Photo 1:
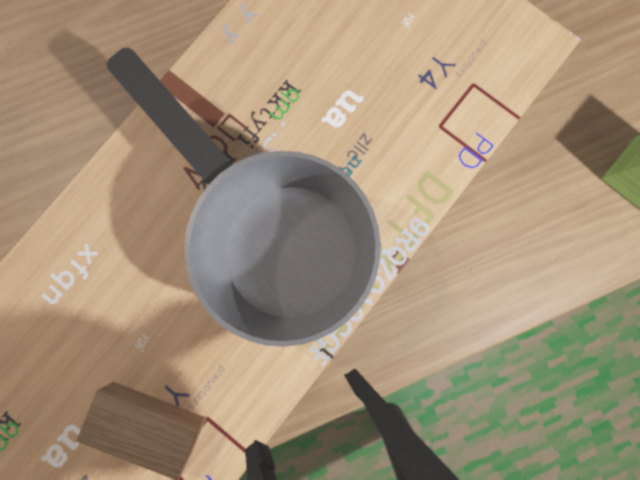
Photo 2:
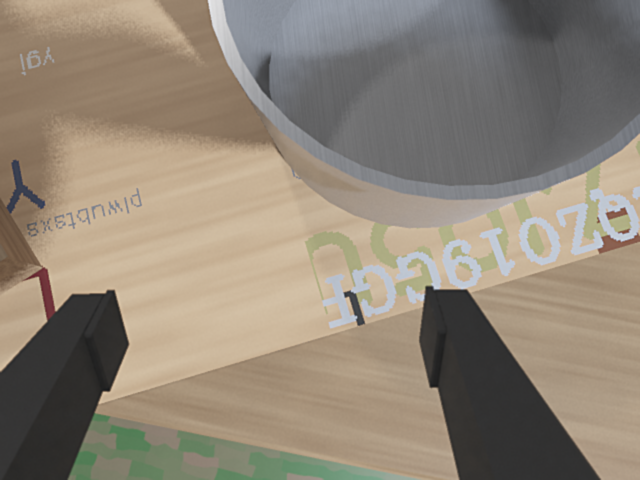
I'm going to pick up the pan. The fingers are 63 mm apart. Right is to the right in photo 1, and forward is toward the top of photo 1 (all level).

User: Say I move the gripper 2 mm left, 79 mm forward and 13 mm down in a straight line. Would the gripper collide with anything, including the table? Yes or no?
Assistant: Yes
